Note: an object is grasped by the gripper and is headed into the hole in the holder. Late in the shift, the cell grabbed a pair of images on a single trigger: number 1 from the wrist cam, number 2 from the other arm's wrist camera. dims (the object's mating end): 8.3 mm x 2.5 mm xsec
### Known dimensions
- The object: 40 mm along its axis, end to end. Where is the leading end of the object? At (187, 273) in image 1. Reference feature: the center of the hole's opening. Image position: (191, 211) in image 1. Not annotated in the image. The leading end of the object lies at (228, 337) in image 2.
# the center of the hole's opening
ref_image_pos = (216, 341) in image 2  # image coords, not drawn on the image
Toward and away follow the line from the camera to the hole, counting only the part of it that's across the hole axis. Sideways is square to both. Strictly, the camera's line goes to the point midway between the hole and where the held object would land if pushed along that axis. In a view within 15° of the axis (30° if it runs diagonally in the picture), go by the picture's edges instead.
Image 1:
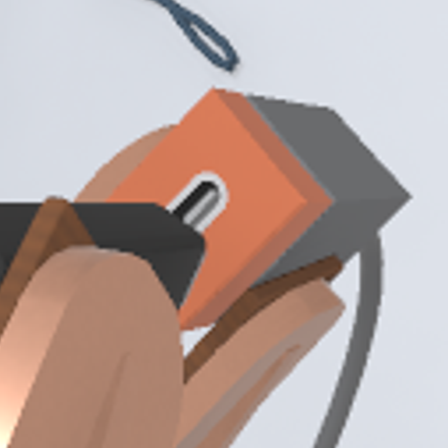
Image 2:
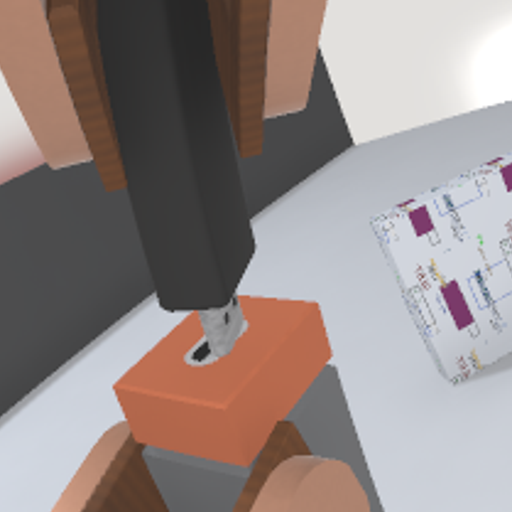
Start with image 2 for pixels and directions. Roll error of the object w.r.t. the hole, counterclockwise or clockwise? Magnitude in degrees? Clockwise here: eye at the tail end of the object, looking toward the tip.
19° counterclockwise
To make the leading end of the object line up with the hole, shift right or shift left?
left
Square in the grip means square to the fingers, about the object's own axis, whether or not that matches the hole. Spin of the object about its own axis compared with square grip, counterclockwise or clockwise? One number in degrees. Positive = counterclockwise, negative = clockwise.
-25
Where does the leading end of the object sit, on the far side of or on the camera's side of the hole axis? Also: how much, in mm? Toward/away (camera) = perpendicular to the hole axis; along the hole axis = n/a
6.5 mm to the camera's side
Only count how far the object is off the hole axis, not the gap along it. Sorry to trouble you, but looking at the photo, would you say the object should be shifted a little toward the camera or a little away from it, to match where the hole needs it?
away
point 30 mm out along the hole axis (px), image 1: (36, 212)
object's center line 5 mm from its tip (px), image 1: (165, 276)
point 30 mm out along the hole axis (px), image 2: (151, 86)
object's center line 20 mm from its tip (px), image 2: (181, 160)
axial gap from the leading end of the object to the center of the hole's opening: 3.4 mm
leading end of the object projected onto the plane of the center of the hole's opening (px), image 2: (237, 363)
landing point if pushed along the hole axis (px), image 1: (201, 271)
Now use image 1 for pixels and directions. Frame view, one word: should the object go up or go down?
up
